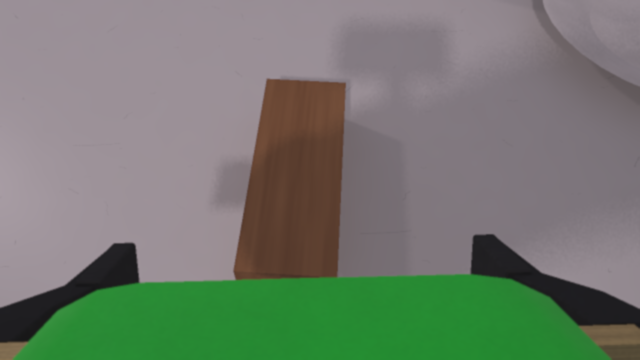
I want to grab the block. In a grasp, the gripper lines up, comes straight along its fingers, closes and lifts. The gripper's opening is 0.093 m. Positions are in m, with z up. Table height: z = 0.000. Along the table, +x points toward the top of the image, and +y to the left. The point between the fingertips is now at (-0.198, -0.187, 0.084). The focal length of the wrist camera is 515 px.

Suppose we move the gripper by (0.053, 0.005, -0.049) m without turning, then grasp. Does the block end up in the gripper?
No

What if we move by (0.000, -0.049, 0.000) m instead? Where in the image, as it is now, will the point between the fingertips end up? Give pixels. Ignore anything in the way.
(480, 264)

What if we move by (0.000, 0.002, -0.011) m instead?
(299, 279)

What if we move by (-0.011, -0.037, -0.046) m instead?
(414, 353)

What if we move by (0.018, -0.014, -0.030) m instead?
(348, 256)

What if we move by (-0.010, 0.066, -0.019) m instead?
(83, 320)

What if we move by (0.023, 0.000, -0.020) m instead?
(307, 229)
